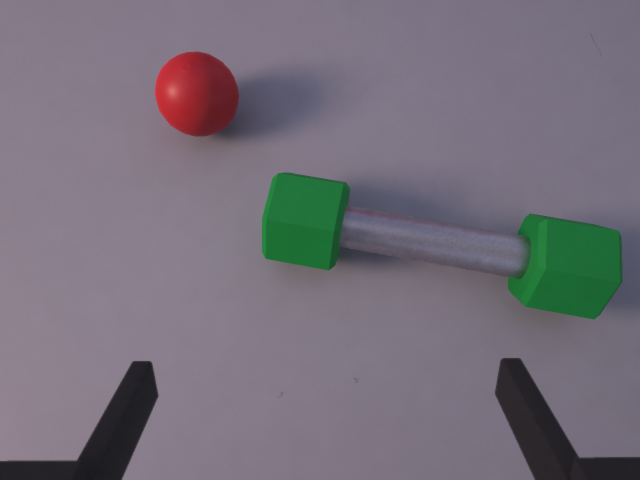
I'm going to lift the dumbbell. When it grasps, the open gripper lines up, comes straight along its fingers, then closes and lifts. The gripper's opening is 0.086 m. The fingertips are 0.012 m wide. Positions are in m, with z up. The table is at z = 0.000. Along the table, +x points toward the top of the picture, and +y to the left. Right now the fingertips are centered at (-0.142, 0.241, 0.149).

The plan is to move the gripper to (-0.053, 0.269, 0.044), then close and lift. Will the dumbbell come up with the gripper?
No.

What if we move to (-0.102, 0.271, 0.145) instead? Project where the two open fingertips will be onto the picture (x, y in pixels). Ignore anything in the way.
(72, 238) and (368, 235)

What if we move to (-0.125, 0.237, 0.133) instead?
(194, 325) and (483, 323)

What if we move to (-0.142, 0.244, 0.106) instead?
(190, 388) and (445, 387)

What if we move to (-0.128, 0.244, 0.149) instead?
(151, 324) and (478, 321)

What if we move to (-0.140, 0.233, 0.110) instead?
(220, 382) and (480, 381)
